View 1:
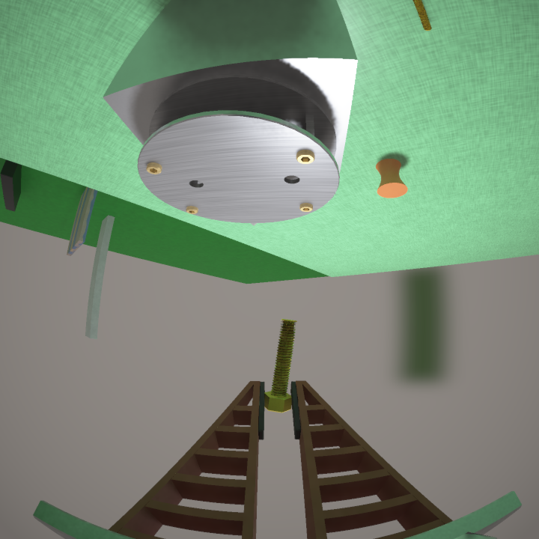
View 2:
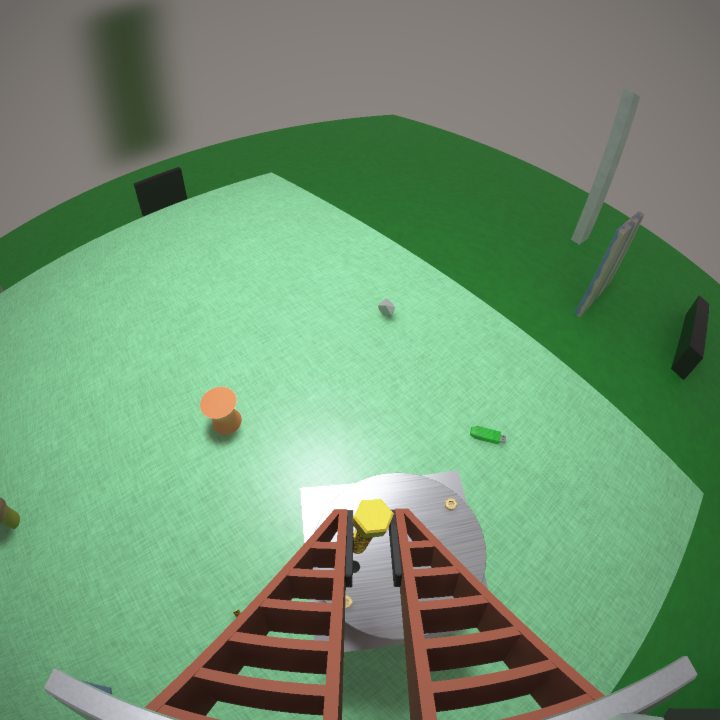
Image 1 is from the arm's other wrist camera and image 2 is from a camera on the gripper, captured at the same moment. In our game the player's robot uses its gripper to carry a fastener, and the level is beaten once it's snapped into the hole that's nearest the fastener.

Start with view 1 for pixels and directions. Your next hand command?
Tilt the fastener's back end 5° right and 3° to the near side, pivoting on its tip. Move the fastener 0.6 mm left. Then push it straight in.
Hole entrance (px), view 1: (291, 179)
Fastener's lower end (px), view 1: (289, 319)
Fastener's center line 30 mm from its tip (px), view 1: (277, 398)
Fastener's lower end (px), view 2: (357, 546)
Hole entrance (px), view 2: (353, 566)
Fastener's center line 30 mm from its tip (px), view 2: (371, 519)
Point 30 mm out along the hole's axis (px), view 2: (355, 557)
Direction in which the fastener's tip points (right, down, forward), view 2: [-0.13, 0.69, 0.71]
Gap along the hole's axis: 56.9 mm
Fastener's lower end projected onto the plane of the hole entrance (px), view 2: (352, 566)
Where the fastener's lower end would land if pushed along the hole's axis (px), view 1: (293, 179)
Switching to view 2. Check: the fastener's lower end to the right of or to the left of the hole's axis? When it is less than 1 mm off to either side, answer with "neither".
neither
